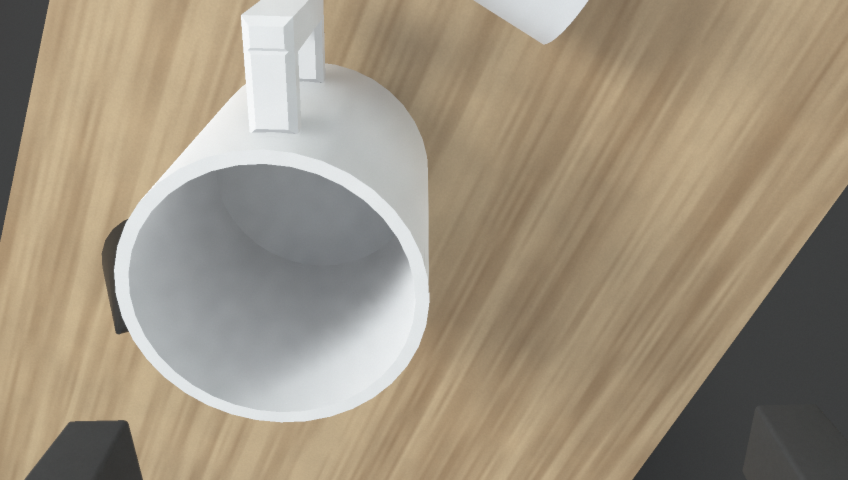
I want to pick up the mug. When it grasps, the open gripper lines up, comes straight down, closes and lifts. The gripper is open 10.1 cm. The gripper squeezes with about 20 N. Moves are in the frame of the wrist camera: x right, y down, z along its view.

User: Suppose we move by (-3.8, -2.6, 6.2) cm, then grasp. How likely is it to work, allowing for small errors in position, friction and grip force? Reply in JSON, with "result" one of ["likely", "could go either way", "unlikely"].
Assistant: {"result": "could go either way"}

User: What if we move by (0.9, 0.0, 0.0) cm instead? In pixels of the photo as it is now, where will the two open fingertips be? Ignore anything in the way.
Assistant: (190, 454) and (802, 440)

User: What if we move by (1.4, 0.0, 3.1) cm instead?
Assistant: (262, 411) and (752, 399)

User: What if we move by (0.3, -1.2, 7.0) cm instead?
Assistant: (252, 330) and (643, 320)

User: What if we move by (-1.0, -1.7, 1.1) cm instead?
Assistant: (107, 340) and (667, 326)

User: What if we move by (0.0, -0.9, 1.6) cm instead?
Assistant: (169, 382) and (710, 369)

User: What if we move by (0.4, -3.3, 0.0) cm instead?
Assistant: (160, 256) and (773, 240)
